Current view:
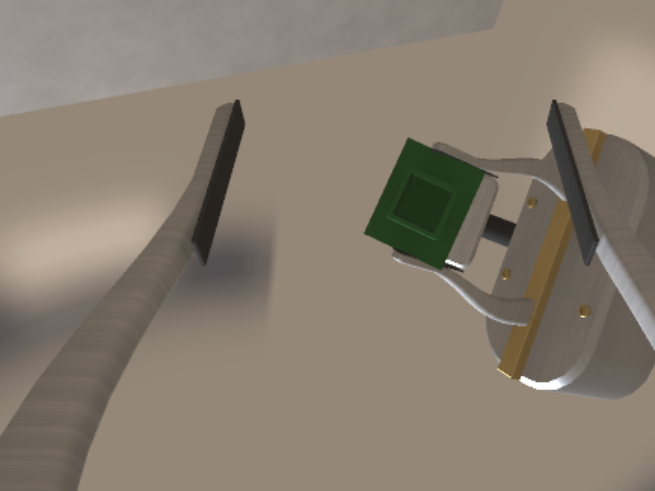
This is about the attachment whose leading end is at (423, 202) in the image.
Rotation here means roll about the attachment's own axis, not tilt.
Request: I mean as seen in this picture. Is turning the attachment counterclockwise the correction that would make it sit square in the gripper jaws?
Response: yes
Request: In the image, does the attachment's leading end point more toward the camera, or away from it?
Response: toward
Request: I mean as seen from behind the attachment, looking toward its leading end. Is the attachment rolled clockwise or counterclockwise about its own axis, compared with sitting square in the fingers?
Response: counterclockwise
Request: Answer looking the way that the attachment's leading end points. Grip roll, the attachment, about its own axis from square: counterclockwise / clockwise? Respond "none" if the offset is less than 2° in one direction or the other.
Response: counterclockwise
